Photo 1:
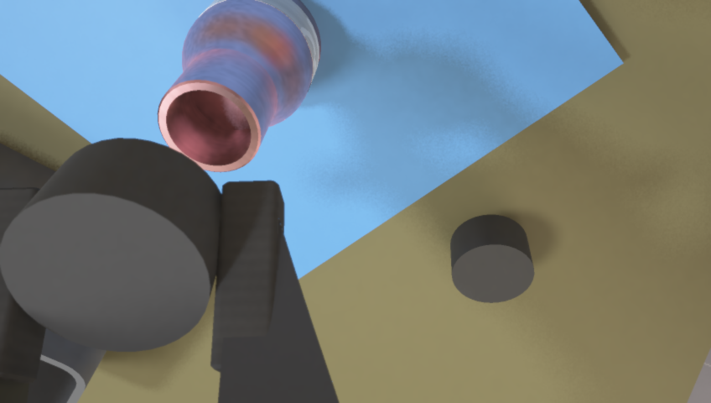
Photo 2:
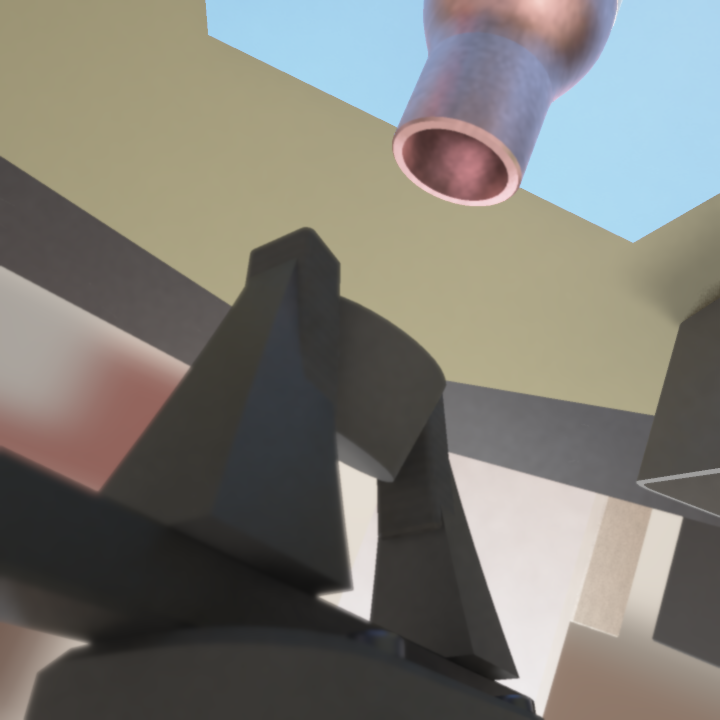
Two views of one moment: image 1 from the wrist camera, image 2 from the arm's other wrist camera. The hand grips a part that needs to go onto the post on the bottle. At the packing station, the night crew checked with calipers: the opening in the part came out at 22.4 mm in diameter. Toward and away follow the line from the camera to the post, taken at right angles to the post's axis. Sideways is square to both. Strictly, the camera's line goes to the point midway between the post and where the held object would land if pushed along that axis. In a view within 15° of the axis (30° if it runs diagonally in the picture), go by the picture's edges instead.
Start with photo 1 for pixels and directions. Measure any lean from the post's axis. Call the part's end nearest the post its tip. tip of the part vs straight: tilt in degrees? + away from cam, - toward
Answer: +8.7°

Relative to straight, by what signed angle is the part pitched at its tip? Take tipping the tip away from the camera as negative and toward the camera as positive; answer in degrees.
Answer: -8.7°

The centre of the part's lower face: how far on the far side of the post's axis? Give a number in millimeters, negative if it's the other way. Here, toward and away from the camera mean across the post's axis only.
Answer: -2

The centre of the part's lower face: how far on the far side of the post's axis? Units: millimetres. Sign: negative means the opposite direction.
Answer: -2

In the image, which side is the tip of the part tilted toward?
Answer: Left

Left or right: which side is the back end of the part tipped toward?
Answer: Right

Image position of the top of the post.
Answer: x=208, y=129

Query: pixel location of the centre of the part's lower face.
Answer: x=142, y=214

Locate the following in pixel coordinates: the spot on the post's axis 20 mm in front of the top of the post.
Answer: x=172, y=188

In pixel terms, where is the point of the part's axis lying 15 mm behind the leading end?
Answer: x=108, y=278

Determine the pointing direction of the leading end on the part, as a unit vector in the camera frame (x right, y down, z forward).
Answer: [-0.03, -0.53, 0.85]

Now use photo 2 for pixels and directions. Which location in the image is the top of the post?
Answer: x=454, y=167

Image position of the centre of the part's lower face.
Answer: x=367, y=342

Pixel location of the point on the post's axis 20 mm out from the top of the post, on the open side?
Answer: x=408, y=279

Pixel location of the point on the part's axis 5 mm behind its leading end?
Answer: x=349, y=371

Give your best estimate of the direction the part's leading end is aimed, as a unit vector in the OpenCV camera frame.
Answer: [0.50, -0.82, 0.27]

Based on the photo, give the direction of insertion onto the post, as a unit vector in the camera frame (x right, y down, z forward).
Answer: [0.37, -0.90, 0.23]

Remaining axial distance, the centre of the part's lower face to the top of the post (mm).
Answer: 31 mm

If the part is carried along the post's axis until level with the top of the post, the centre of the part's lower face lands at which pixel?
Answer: x=439, y=168

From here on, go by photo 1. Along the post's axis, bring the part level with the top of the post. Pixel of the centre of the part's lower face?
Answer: x=206, y=117
